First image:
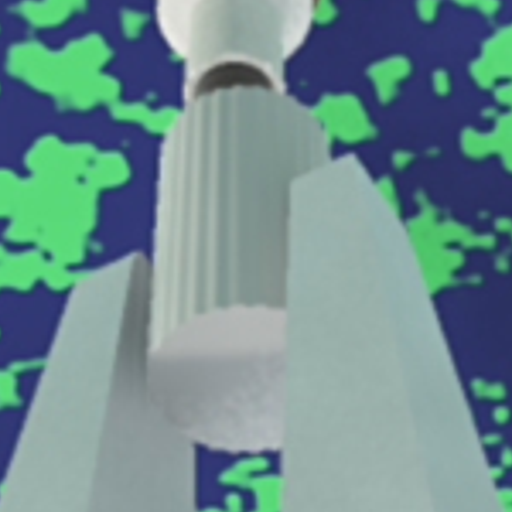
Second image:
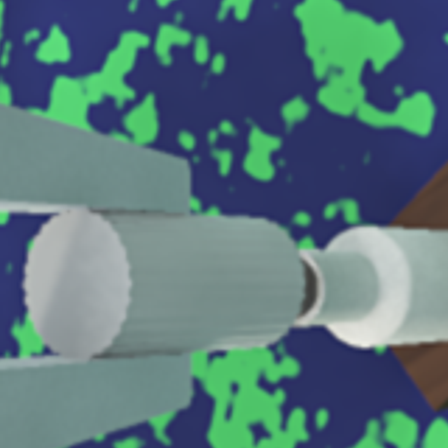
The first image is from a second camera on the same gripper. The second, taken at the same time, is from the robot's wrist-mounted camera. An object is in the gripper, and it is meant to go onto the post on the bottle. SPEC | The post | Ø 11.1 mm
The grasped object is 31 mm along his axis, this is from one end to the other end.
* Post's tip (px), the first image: (234, 95)
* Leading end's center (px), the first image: (245, 154)
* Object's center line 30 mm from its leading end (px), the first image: (247, 373)
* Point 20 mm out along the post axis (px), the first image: (234, 217)
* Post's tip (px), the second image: (293, 287)
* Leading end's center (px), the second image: (254, 282)
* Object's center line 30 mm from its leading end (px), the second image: (81, 284)
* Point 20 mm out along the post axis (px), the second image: (194, 289)
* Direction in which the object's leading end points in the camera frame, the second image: [0.51, 0.01, 0.86]
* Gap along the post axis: 9.5 mm
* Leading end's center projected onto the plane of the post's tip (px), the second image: (299, 282)
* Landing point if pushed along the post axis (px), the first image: (245, 99)
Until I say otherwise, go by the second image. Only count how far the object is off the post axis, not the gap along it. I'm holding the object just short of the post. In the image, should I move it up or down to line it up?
down
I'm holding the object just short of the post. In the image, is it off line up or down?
up
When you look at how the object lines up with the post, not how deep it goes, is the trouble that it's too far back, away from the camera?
No
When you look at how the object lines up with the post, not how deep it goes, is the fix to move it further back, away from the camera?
Yes
